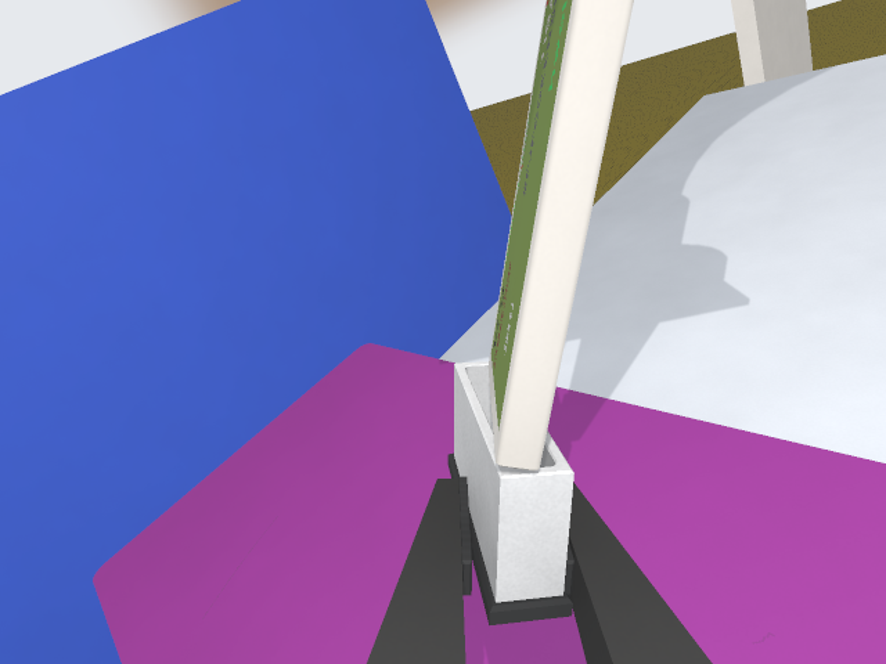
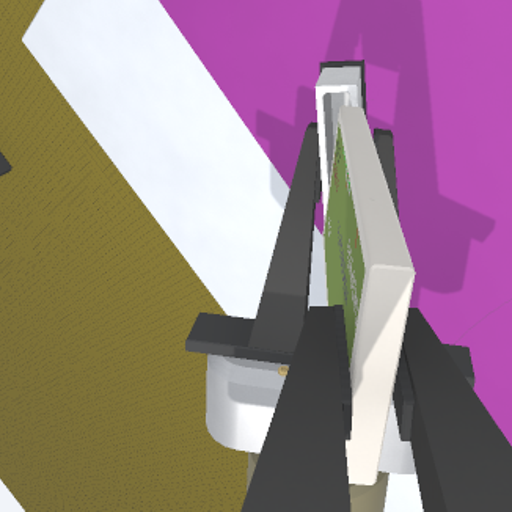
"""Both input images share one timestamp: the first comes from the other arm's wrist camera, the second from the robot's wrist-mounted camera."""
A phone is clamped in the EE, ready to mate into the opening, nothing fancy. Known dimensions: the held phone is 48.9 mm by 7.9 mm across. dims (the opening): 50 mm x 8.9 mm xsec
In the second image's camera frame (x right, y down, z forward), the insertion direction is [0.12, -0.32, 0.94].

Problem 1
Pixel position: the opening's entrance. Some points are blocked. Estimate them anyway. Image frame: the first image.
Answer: x=502, y=406
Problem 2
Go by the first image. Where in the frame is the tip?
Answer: x=508, y=409
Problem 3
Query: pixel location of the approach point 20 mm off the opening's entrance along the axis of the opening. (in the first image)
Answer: x=505, y=321
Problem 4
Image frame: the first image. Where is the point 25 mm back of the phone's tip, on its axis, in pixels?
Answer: x=528, y=298
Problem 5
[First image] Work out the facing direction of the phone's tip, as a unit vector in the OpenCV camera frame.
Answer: [-0.12, 0.94, 0.32]
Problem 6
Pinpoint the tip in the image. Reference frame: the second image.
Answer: x=342, y=175
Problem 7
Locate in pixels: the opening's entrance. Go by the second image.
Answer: x=340, y=164
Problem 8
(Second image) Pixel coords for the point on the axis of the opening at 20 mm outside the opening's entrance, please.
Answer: x=335, y=187
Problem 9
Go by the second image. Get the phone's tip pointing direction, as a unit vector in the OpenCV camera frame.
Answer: [0.00, -0.32, 0.95]
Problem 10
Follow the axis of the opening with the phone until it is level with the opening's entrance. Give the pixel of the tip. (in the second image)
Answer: x=342, y=174
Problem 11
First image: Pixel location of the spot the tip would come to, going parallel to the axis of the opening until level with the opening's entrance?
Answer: x=508, y=413
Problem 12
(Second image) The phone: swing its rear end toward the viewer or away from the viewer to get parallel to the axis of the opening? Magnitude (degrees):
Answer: 1° away
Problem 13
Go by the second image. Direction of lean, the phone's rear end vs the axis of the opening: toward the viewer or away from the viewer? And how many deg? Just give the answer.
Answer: 1° toward
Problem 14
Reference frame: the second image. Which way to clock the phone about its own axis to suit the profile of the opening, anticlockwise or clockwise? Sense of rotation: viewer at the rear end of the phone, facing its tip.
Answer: Anticlockwise
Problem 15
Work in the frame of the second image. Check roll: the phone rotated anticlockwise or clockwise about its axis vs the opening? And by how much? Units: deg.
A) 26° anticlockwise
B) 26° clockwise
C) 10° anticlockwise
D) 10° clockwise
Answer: D
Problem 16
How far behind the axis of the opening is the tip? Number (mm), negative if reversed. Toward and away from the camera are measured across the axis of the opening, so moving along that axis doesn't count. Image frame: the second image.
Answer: +3.4
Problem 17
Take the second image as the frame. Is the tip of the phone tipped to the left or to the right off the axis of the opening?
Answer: Left
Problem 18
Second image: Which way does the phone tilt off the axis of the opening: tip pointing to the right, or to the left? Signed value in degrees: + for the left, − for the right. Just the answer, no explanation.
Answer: +7
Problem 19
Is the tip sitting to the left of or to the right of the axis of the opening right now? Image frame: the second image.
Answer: Right
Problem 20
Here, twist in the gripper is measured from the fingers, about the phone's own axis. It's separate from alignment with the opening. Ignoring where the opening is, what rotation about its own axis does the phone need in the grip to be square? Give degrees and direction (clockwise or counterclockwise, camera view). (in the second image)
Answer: 5° counterclockwise
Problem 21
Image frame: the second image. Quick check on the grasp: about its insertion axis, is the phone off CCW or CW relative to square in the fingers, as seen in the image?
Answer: CW
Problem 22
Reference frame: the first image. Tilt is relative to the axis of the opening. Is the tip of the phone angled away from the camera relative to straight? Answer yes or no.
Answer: no
